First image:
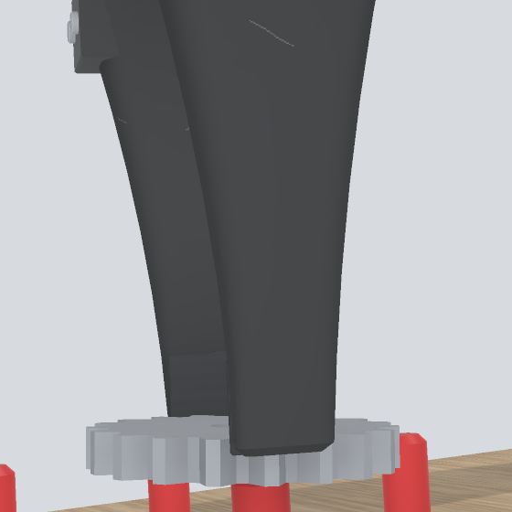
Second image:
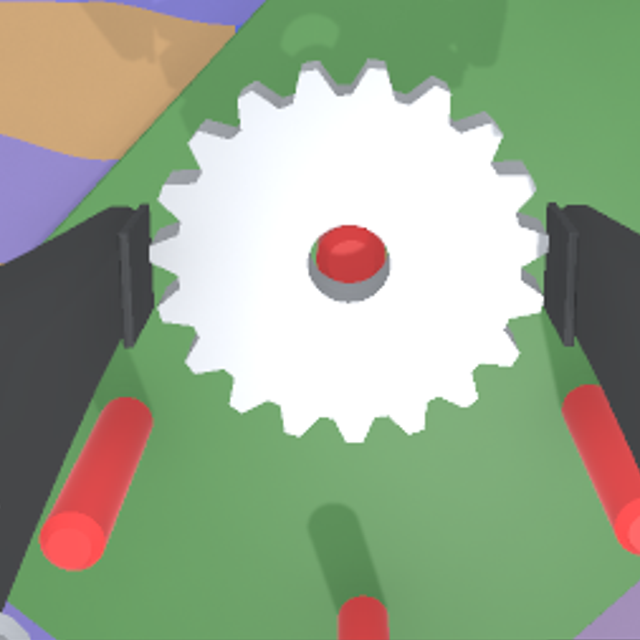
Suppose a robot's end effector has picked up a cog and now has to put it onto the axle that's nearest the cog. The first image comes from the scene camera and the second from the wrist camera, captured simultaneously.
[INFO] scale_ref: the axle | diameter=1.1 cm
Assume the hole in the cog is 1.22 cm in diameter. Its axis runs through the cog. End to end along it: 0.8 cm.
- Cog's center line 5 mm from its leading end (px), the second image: (349,258)
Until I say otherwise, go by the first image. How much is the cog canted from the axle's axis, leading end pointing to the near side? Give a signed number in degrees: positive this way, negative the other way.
0
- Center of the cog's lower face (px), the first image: (242,466)
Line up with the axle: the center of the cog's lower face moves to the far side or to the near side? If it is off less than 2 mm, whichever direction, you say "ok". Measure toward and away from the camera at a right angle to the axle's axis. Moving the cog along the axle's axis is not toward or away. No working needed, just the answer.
ok
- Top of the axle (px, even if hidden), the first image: (259,472)
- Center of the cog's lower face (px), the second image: (349,246)
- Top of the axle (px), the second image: (351,263)
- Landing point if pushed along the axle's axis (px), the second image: (349,243)
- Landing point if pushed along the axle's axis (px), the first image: (243,474)
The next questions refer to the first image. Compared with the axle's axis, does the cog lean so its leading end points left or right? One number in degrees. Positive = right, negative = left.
-3
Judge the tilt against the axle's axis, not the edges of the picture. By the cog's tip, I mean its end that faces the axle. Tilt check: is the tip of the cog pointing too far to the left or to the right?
left
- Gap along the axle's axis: 0.0015 m
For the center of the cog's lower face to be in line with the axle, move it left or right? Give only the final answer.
Right
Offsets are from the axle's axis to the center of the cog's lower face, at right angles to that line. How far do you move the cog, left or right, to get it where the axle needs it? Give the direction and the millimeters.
3.1 mm right
